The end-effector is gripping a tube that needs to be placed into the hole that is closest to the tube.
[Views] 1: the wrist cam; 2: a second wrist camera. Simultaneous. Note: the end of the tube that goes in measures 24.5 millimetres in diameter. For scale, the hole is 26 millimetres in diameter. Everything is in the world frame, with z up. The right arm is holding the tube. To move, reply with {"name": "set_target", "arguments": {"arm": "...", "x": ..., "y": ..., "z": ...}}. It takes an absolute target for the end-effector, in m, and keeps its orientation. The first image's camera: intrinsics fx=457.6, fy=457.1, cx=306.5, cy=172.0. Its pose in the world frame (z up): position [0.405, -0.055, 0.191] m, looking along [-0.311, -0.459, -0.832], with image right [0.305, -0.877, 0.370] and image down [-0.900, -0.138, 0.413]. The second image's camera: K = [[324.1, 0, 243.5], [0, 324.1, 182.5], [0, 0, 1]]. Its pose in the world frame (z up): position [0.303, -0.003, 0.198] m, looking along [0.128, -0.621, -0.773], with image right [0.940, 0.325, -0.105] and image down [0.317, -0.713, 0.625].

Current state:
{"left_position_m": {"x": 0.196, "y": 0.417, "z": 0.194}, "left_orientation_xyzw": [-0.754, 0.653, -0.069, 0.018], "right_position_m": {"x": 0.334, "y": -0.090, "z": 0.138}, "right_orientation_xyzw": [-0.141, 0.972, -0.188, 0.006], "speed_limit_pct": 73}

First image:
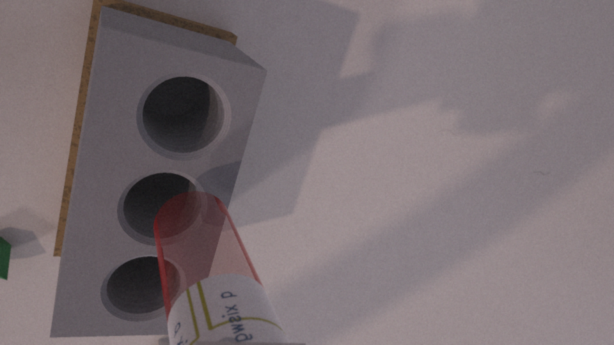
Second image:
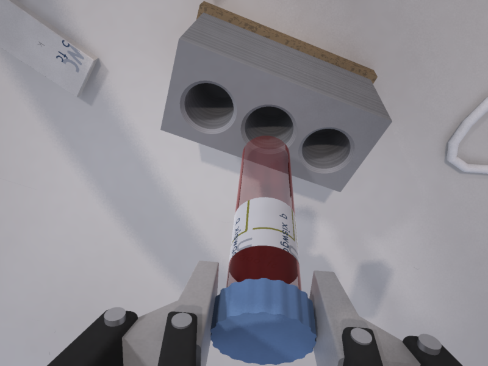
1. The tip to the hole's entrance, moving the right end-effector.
{"name": "set_target", "arguments": {"arm": "right", "x": 0.332, "y": -0.083, "z": 0.126}}

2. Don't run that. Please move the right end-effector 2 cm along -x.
{"name": "set_target", "arguments": {"arm": "right", "x": 0.314, "y": -0.090, "z": 0.138}}

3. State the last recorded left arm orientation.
[-0.754, 0.653, -0.069, 0.018]
